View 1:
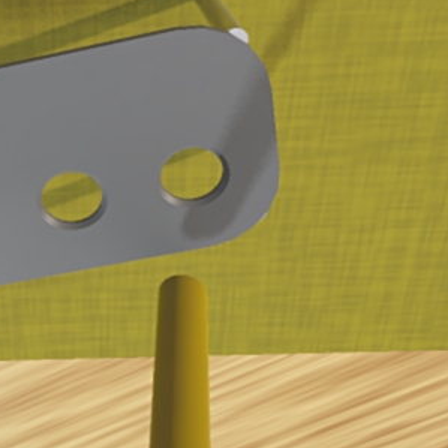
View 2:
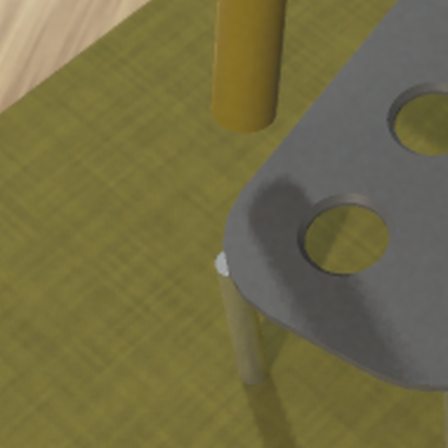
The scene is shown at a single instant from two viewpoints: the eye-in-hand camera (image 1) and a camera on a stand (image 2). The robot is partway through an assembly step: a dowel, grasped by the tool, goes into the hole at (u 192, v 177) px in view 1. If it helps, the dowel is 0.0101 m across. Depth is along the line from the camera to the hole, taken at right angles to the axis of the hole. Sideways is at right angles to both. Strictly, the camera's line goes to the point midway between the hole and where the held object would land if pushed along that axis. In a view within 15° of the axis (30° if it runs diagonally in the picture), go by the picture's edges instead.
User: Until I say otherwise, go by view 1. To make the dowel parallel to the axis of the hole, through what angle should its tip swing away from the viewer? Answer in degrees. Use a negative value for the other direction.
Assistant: -4

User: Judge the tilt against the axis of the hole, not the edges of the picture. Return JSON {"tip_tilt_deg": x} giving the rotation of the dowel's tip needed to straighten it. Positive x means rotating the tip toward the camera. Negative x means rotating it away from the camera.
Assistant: {"tip_tilt_deg": 4}

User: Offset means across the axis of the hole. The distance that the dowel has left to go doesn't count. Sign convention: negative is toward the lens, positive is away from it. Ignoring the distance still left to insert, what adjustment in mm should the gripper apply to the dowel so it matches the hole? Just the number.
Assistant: -21.9

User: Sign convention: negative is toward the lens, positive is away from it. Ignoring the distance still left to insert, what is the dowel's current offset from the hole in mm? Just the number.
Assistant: 21.9

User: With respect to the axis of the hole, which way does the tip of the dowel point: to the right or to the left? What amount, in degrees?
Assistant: 11 degrees right

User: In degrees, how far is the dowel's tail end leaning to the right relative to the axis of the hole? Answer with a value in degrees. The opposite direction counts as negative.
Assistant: -11

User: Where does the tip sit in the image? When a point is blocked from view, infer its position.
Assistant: (182, 294)

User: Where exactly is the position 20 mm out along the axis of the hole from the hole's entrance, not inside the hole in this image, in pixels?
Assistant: (215, 234)

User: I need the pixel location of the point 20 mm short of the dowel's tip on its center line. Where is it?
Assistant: (181, 362)

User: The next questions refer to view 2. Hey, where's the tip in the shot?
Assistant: (244, 109)

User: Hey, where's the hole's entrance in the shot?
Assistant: (346, 234)

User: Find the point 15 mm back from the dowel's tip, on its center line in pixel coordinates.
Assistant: (249, 38)

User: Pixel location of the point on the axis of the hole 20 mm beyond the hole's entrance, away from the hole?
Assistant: (338, 157)

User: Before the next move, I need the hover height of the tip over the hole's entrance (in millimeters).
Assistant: 8.2

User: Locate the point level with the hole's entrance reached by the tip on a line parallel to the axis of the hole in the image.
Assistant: (249, 140)

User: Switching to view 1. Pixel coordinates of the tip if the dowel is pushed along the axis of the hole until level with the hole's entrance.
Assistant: (175, 269)

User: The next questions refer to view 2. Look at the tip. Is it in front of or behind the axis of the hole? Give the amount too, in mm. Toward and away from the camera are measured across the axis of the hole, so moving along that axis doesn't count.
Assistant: 20.2 mm behind

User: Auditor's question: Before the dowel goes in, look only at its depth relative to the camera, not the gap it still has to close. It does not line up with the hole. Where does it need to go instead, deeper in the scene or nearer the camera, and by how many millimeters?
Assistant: Nearer the camera, 20.2 mm

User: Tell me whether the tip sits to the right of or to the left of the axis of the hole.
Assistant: left

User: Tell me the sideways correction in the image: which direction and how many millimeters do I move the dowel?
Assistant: Right, 12.8 mm
